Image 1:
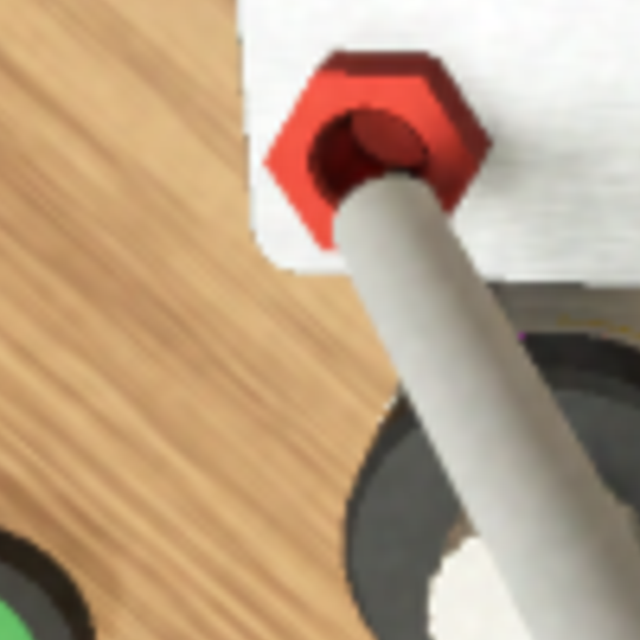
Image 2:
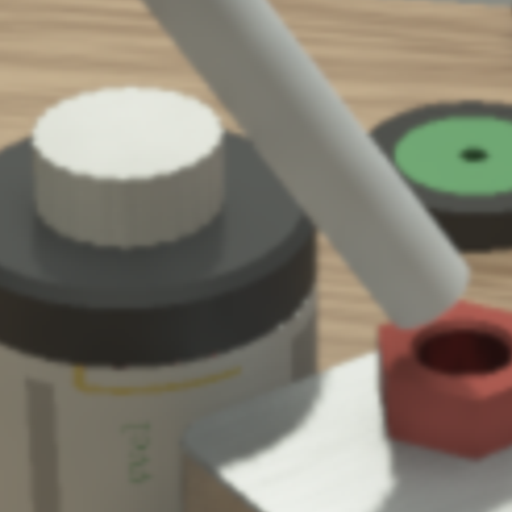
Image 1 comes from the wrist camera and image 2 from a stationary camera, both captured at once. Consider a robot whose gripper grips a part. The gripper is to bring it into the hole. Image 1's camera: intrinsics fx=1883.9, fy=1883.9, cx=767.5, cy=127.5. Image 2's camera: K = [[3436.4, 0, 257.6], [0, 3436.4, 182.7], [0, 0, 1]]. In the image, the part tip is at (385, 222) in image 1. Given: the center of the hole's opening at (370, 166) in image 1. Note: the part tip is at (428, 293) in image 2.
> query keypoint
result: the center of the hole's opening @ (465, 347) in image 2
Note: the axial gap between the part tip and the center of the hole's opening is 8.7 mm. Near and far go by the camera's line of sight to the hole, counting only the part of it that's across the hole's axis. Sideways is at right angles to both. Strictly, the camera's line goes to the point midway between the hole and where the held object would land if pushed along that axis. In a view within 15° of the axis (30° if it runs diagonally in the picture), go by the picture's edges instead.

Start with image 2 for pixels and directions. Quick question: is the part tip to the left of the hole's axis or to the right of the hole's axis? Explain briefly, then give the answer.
Tip at (428, 293), hole at (465, 347)
Gap along the axis ≈ 8.7 mm
Pushed straight in, it lands at (427, 343)
Its miss has a component of 37.1 px to the left
Scale that way ≈ 6.74 px/mm
Offset = 37.1 / 6.74 = 5.5 mm
=> Left
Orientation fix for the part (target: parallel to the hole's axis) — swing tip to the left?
Yes
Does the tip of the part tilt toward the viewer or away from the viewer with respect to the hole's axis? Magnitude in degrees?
7° away
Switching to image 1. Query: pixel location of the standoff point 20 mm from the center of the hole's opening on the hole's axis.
(333, 225)
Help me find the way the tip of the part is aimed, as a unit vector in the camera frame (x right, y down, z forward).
[-0.45, -0.53, 0.72]
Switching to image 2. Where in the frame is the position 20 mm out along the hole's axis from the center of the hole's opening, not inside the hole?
(467, 231)
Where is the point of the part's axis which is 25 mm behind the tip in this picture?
(338, 175)
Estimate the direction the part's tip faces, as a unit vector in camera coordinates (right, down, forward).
[0.54, 0.69, 0.47]
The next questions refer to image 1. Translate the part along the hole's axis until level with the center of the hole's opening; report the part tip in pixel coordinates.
(400, 196)
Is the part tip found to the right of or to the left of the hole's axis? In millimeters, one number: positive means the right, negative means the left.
5.3
